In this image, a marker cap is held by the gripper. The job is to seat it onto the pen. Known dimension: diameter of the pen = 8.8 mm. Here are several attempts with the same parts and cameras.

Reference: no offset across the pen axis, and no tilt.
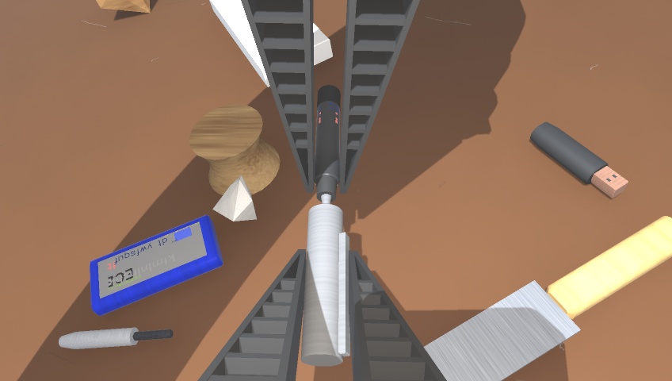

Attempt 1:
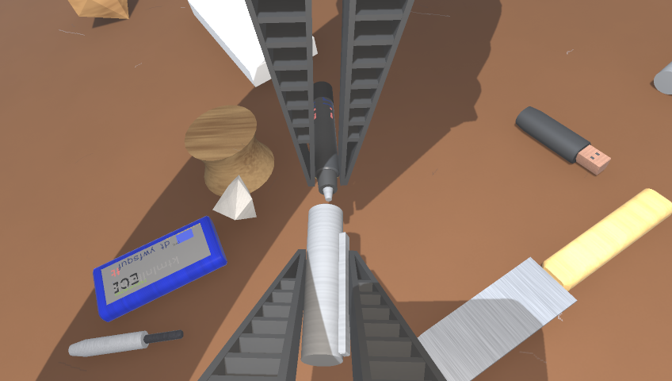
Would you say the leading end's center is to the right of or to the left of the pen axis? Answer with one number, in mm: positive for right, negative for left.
-1.5

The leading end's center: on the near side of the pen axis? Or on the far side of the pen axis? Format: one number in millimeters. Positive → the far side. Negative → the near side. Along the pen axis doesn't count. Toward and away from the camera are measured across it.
-3.0

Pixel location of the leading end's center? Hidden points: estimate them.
[325, 213]

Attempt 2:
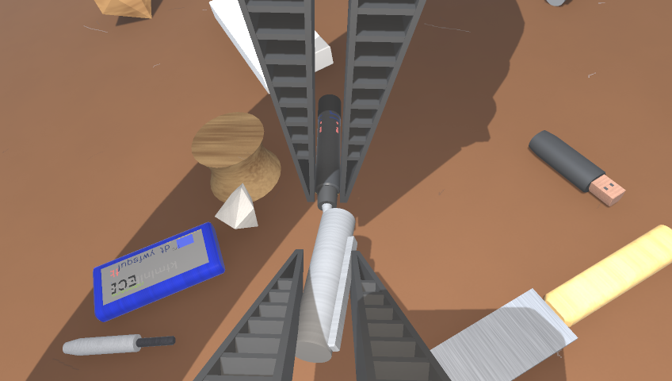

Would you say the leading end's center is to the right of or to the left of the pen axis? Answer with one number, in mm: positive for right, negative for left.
4.8

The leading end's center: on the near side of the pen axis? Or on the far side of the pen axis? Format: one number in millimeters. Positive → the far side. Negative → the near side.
-0.5

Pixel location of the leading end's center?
[338, 219]

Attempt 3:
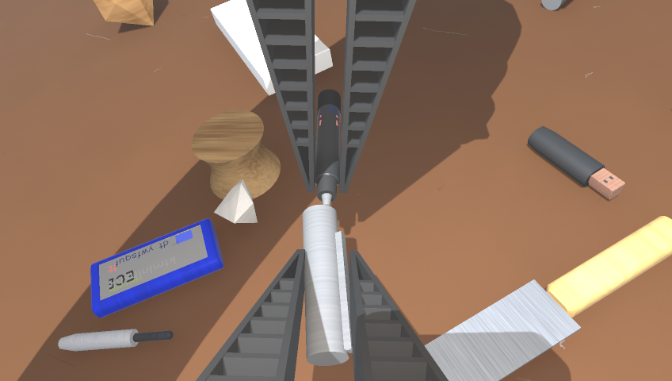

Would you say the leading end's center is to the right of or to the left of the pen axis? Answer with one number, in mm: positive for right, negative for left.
-2.7

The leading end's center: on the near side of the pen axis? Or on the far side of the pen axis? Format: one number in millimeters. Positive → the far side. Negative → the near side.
-0.2

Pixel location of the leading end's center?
[319, 214]
